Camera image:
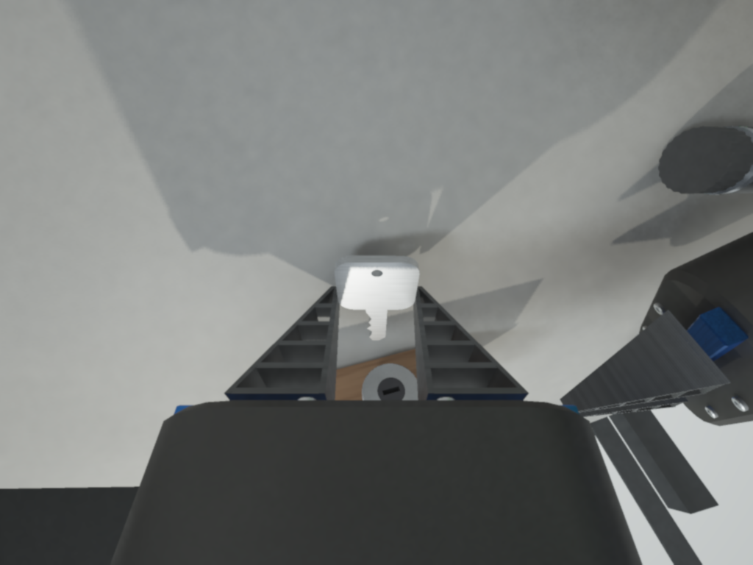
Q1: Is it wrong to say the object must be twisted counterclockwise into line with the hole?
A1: No

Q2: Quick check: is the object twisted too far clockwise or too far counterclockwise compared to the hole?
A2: clockwise

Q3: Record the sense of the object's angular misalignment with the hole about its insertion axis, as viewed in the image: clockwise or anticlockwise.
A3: clockwise

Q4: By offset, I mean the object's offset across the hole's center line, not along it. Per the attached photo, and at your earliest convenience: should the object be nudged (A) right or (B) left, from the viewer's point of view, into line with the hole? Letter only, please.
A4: A

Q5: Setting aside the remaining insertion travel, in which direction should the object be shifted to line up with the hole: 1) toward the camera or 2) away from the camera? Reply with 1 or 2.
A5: 1

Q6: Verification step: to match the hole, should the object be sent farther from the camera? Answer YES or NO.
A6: NO

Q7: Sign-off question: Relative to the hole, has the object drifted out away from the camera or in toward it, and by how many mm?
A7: Out away from the camera, 8.5 mm
